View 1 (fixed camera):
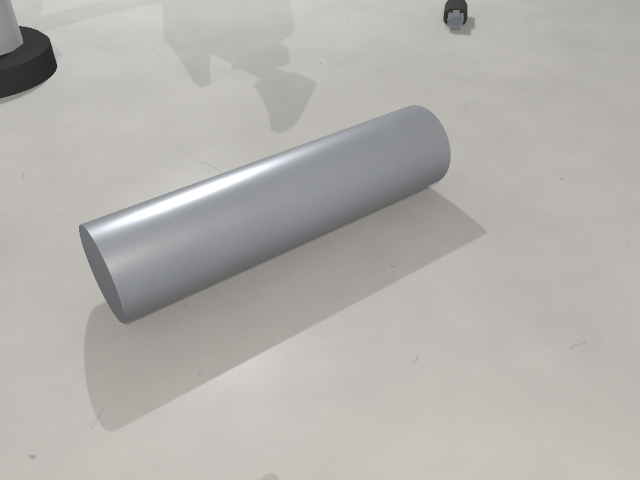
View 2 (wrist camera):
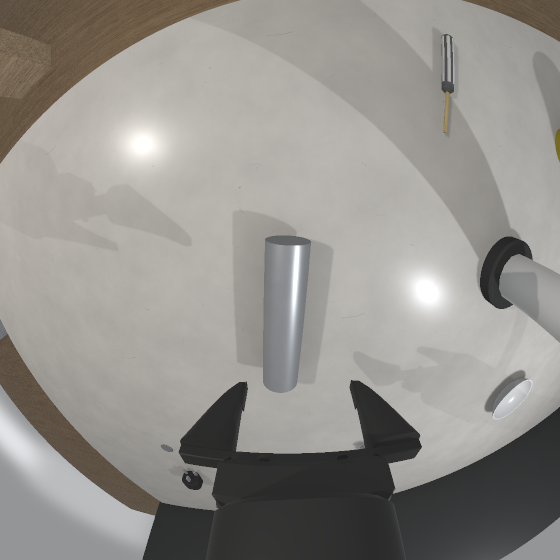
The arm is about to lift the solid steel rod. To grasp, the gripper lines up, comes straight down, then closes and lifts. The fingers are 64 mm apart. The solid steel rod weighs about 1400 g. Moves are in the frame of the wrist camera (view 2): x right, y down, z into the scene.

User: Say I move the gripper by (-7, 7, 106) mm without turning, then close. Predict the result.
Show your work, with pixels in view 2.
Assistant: Open fingertips: (253, 349) and (315, 349)
Their height above the table: 17 mm
Way in: clear.
The fingers overlap it by 21 mm from their tips.
Width at the pads: 38 mm
Once gripped, the pads press on it head-on.
Weight: about 1400 g
Center of mass: (283, 321), 36 mm horizontally from the middle of where it's gripped
That's more twist than the pads can resist.
Answer: It swings in the fingers, since they grip too far from its center of mass.

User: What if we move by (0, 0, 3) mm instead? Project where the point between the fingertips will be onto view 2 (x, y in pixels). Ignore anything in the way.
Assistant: (298, 384)

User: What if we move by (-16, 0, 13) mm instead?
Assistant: (274, 378)

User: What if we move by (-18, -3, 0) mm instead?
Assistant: (269, 381)

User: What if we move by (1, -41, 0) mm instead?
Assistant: (301, 322)
